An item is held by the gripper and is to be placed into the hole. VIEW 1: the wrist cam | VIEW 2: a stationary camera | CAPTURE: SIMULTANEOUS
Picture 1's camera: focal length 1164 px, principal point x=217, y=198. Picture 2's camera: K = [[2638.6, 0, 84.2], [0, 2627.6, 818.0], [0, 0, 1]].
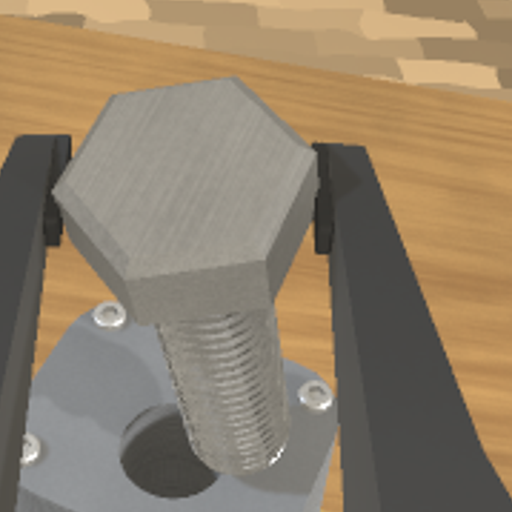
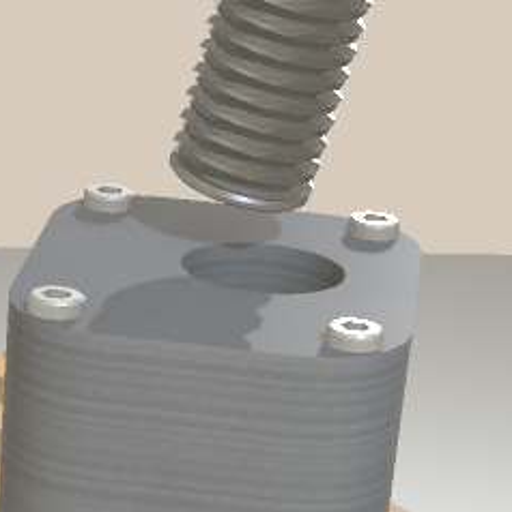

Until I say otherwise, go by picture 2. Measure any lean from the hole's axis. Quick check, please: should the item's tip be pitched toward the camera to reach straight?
Yes

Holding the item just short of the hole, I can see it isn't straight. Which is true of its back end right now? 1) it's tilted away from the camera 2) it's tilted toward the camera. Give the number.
2

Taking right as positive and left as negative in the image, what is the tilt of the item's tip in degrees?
-11.0°

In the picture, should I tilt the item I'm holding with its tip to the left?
No

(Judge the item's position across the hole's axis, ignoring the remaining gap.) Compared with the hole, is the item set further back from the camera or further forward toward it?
Further back

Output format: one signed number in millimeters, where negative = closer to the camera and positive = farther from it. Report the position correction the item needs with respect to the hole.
-9

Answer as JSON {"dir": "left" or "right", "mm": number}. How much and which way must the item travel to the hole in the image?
{"dir": "right", "mm": 4}

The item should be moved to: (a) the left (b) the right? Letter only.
b
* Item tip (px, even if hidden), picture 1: x=239, y=429
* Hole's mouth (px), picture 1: x=173, y=449
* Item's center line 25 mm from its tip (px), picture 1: x=223, y=354
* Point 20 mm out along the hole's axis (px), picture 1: x=175, y=375
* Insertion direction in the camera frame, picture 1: [-0.04, 0.69, 0.72]
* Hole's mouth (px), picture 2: x=263, y=267
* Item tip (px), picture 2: x=237, y=182
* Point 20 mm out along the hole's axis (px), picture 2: x=282, y=74
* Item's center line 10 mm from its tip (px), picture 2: x=264, y=93
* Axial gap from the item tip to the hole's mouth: 0.6 cm
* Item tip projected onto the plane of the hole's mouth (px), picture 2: x=232, y=238
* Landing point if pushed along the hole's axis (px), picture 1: x=237, y=451
